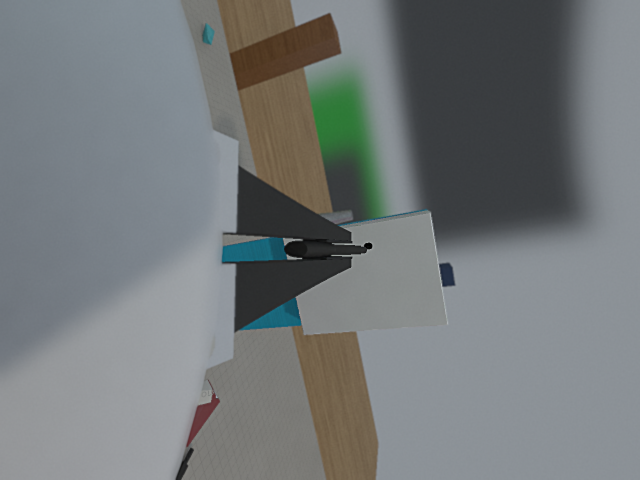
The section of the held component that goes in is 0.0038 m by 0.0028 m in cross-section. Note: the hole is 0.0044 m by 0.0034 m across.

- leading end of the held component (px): (363, 250)
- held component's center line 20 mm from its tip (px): (341, 249)
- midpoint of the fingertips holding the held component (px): (341, 249)
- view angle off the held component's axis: 23 degrees
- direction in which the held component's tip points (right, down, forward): [0.52, 0.04, 0.85]
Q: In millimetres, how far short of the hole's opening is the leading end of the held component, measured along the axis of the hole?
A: Unclear when looking along the axis: about 13 to 28 mm. A look from the side would help.
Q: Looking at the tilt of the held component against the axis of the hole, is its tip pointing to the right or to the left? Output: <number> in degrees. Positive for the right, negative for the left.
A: 16
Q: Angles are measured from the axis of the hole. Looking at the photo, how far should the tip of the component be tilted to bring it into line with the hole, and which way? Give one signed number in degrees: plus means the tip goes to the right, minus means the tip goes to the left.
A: -16°
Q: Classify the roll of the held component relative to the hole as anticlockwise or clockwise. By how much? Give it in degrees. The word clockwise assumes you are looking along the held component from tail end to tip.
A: Hard to tell from this view: probably between 12 degrees clockwise and 19 degrees anticlockwise. A closer look or another angle would help.
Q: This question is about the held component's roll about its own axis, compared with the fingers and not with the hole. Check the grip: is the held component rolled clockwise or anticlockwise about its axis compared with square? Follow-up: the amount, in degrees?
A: Can't tell exactly from this view: probably between 5 degrees clockwise and 25 degrees anticlockwise. A closer look or another angle would help.
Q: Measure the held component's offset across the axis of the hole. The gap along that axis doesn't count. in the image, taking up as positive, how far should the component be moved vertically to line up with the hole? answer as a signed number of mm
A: -1.6 mm
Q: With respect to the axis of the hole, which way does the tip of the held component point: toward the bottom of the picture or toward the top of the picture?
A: down
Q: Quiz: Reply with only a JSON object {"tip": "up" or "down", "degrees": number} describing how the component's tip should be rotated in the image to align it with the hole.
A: {"tip": "up", "degrees": 10}
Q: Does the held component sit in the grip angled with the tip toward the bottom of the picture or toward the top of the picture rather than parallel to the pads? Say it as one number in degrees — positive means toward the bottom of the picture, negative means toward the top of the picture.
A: 0
